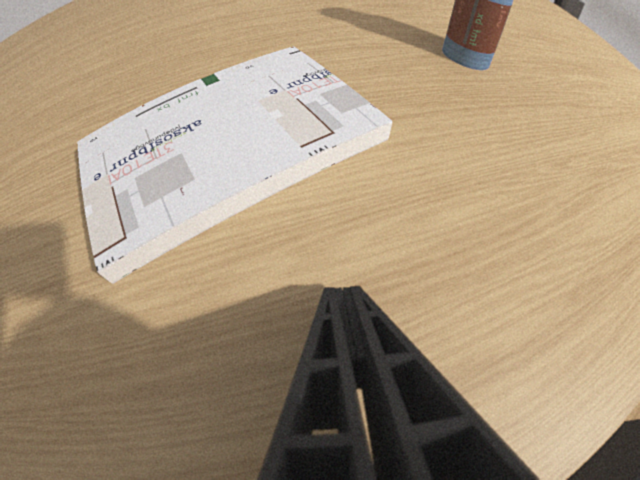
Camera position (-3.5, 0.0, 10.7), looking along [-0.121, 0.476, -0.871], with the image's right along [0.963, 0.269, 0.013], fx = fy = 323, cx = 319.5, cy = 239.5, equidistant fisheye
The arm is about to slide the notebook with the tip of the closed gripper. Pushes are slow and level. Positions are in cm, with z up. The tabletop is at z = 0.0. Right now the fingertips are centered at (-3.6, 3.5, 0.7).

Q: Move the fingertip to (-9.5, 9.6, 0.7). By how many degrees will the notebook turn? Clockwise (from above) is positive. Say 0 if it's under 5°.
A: -8
